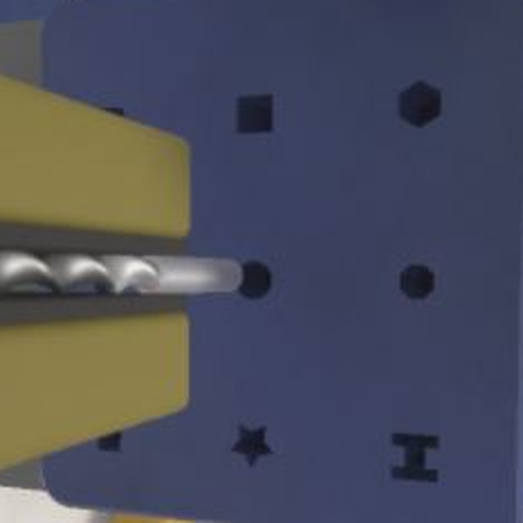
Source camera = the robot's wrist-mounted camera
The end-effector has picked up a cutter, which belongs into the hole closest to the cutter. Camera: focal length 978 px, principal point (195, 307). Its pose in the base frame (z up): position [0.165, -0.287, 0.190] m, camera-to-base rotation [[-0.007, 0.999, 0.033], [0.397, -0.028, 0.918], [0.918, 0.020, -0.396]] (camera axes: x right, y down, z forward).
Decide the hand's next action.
Shift the cutter 0.8 mm toward the bottom of the picture. Then slide it straight in.
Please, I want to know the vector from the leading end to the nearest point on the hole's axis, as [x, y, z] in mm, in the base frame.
[0.8, 0.0, 0.0]
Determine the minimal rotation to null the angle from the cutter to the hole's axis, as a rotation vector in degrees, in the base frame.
[0, 0, 0]
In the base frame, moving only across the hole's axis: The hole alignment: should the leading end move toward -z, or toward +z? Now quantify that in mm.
0.0 mm
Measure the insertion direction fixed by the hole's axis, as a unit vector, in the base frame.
[0.00, 1.00, 0.00]
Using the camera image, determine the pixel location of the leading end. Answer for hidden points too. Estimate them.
(228, 275)
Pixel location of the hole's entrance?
(253, 280)
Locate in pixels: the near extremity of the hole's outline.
(271, 280)
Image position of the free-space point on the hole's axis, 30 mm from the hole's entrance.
(177, 280)
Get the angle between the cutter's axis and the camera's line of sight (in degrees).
21°
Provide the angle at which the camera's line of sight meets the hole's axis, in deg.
20°
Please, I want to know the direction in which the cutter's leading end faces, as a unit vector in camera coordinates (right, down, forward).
[0.40, -0.03, 0.92]
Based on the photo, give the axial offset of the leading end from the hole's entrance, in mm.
10.8 mm
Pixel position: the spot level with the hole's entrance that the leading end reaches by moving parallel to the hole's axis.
(253, 275)
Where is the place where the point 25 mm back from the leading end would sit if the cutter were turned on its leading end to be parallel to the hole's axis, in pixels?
(158, 275)
